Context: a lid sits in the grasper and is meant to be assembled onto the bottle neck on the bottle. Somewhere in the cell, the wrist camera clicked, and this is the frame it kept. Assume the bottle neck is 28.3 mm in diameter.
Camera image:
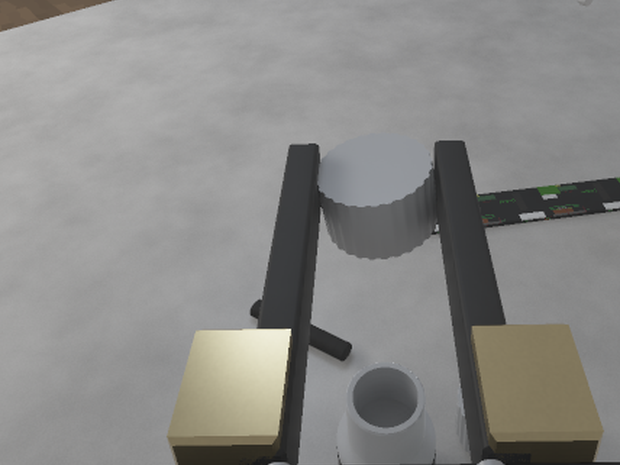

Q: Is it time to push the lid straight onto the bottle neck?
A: Not yet. Tilt the lid's tail end 7° to the right, pivoting on its leading end. Move the lid 7.1 mm nearer to the camera. Then push it straight on.

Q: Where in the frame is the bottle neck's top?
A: [385, 396]

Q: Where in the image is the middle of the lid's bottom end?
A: [382, 217]

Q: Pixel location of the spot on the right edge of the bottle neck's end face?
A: [423, 395]

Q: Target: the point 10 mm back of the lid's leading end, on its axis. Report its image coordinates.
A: [377, 192]

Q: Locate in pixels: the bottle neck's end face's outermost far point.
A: [384, 362]

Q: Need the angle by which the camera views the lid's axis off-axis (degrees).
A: 48

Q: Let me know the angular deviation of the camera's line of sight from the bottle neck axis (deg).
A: 34

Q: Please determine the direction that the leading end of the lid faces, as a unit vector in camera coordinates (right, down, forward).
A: [0.16, 0.85, 0.51]

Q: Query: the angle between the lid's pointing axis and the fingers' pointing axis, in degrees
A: 90

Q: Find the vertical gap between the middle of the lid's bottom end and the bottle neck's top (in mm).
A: 76.2

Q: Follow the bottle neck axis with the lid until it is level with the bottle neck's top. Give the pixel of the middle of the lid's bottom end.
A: [385, 378]

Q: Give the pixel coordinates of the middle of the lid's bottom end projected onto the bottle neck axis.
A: [381, 234]

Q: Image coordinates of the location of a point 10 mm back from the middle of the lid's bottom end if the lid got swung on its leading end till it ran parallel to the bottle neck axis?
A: [382, 192]
